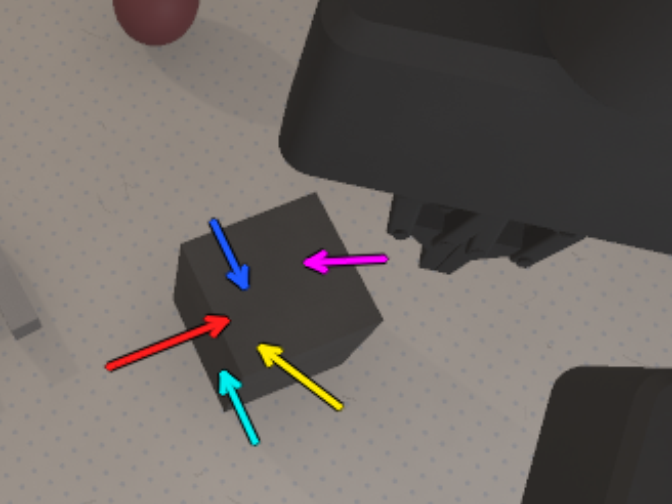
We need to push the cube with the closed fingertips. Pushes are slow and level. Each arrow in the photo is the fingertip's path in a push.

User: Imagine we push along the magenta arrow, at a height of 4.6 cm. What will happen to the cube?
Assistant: It slides, and turns counterclockwise by about 30° (seen from above).
